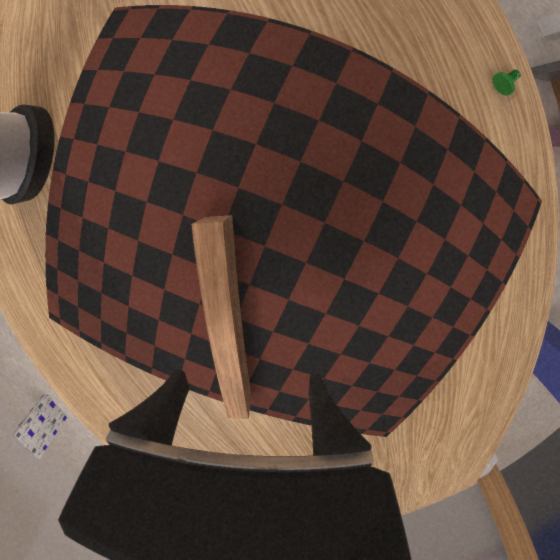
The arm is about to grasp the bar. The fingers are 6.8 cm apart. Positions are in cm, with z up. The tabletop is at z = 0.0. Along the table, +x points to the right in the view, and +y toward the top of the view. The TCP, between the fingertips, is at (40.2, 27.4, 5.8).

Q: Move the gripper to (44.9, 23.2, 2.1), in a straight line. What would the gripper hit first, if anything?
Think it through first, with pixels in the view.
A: Path of the gripper's tip: (246, 384) to (317, 387)
Height above the table: 5.8 cm to 2.1 cm
Nothing is in the way.
Answer: Nothing
